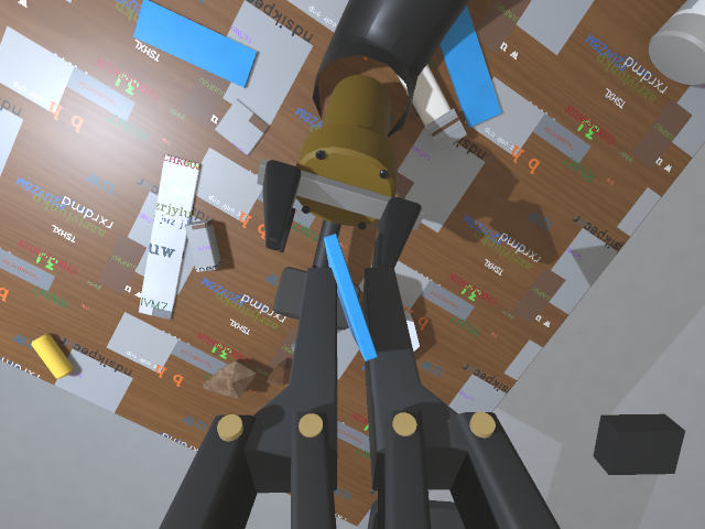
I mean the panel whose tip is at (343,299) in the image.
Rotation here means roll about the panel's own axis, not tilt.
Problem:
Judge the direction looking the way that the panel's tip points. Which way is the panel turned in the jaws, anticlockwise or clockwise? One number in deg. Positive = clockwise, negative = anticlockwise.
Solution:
-19
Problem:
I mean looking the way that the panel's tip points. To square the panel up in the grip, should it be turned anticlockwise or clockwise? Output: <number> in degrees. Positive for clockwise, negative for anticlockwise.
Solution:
19
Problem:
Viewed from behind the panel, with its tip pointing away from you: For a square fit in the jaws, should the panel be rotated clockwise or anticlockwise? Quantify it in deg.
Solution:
Clockwise, 19°
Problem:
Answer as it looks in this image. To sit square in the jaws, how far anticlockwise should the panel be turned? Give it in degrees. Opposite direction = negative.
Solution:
-19
